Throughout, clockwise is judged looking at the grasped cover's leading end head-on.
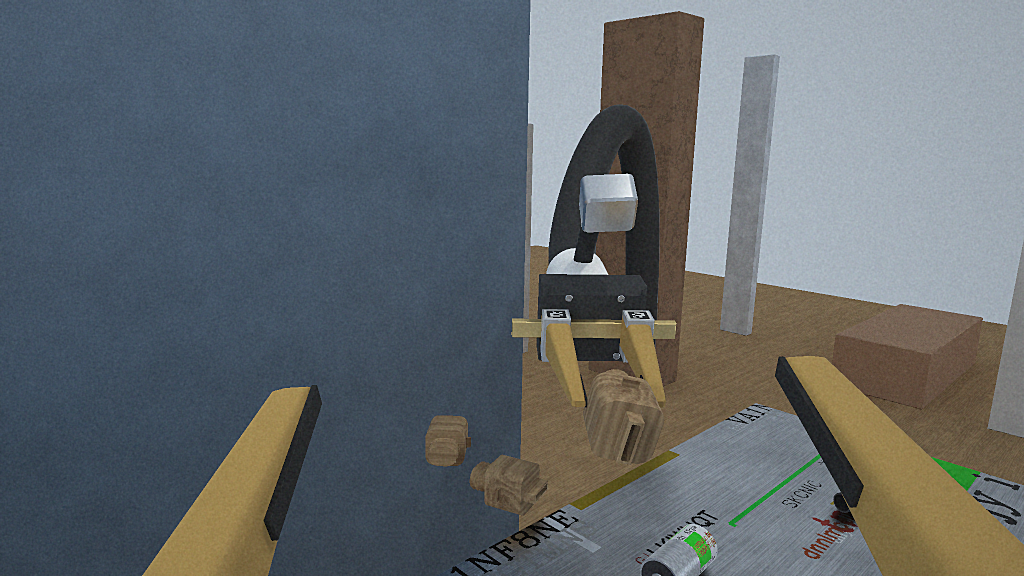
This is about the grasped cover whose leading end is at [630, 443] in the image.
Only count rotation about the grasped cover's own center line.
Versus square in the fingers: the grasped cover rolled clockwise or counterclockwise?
Clockwise
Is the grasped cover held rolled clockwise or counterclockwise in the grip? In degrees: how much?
Clockwise, 12°
